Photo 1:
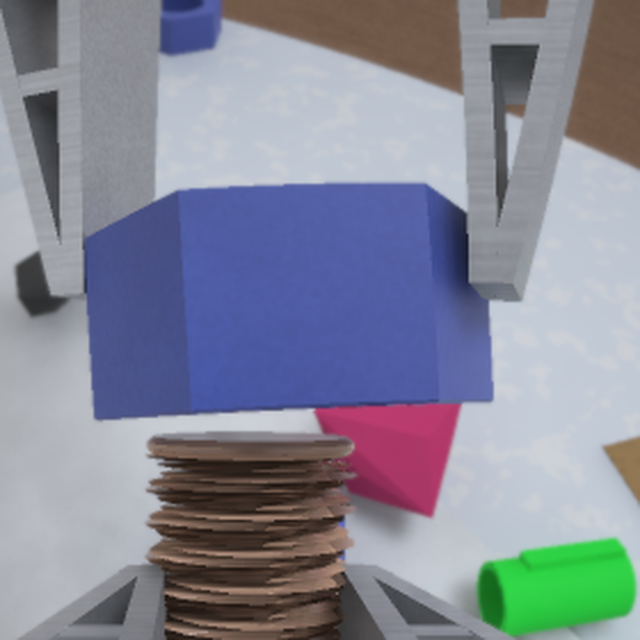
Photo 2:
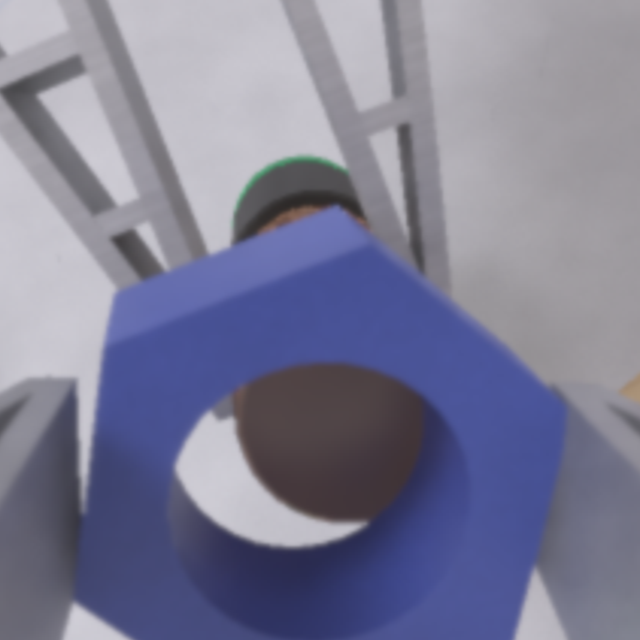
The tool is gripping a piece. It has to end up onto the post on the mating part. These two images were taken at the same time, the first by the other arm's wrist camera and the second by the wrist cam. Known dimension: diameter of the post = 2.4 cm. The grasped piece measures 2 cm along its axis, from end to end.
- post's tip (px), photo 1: [250, 435]
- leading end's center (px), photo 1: [297, 408]
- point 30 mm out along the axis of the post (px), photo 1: [250, 172]
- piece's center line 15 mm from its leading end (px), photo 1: [289, 273]
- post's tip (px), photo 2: [351, 420]
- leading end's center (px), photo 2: [297, 429]
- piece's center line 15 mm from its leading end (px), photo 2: [314, 484]
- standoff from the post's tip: 3.1 mm
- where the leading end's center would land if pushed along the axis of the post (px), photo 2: [296, 419]
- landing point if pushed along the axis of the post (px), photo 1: [297, 437]
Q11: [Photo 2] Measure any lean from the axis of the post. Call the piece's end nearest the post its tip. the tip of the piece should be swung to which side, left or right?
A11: right
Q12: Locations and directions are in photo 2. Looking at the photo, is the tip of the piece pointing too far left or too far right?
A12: It's pointing too far left.
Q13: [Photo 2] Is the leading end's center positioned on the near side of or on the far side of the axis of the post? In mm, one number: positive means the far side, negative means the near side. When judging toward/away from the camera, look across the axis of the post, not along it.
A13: -1.1
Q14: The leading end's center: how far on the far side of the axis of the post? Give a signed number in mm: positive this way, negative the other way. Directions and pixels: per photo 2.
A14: -1.1
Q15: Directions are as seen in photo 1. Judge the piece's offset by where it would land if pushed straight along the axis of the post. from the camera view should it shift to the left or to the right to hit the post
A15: to the left
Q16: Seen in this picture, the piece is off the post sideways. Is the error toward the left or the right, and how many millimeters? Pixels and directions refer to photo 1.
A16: Toward the right, 5.2 mm
